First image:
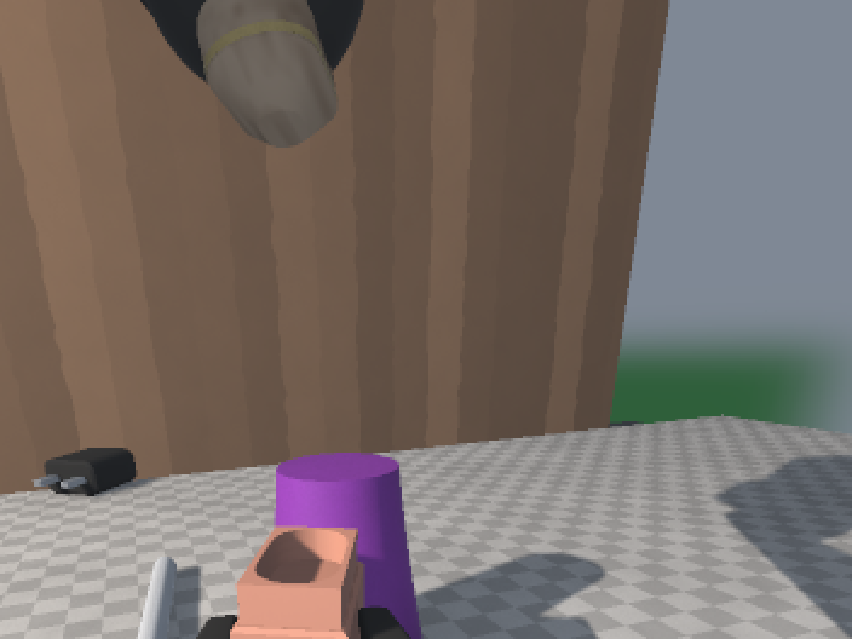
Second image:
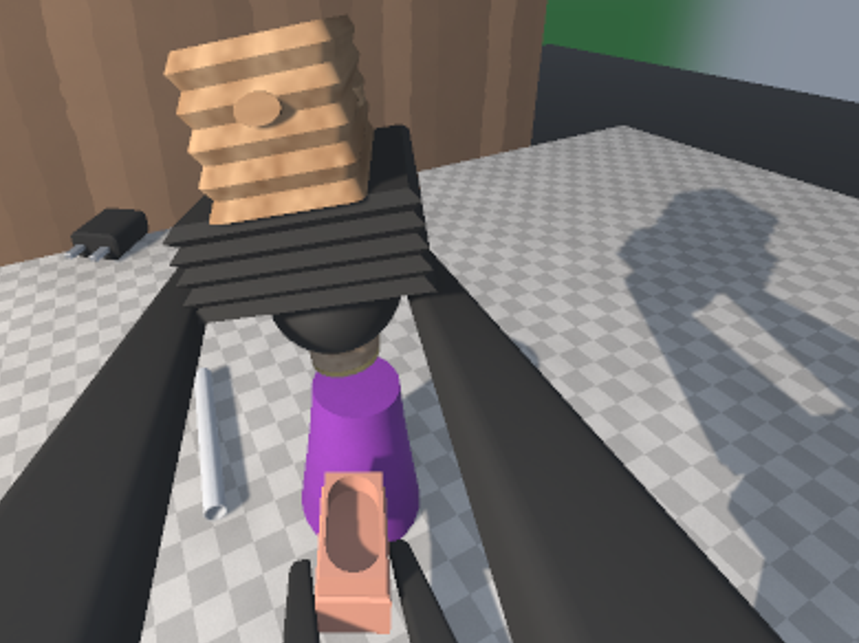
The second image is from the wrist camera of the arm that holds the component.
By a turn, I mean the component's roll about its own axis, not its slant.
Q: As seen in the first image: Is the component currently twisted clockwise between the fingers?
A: no
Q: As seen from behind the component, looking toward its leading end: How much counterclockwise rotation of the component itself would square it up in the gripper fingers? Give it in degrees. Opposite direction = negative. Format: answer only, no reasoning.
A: 9
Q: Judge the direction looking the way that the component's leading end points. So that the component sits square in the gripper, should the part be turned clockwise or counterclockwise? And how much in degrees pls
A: 9° counterclockwise
